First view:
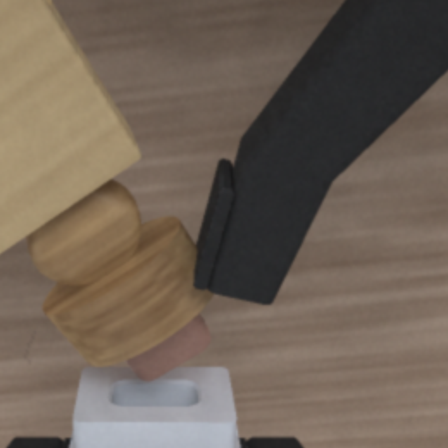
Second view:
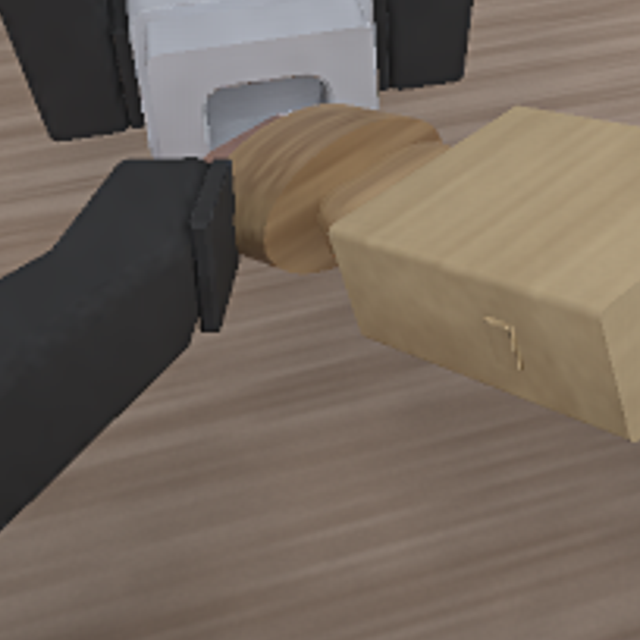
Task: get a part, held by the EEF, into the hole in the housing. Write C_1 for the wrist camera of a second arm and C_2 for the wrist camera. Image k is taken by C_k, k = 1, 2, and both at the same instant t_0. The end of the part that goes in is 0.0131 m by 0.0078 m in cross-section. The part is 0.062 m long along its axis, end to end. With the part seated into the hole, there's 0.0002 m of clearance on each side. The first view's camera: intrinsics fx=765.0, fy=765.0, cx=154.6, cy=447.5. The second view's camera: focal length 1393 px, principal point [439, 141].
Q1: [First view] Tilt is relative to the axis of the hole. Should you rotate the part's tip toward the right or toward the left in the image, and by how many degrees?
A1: Toward the left, 30°
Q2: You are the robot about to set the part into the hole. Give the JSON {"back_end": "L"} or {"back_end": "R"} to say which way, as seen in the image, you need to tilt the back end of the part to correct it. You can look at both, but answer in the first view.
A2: {"back_end": "R"}
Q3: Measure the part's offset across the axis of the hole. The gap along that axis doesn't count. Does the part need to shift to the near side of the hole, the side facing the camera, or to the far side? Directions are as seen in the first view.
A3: near
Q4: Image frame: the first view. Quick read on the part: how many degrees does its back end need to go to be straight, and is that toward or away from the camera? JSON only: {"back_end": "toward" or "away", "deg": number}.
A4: {"back_end": "away", "deg": 17}
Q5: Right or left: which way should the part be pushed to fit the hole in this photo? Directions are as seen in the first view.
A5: It should be pushed to the left.
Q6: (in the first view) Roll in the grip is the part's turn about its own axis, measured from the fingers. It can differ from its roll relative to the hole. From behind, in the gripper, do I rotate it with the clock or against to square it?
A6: with
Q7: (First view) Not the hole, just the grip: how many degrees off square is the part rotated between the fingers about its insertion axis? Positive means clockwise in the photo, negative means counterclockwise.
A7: -18°
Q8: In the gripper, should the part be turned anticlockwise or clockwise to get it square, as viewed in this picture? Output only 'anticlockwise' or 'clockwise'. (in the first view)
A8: clockwise
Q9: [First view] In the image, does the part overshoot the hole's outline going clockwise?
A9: No.
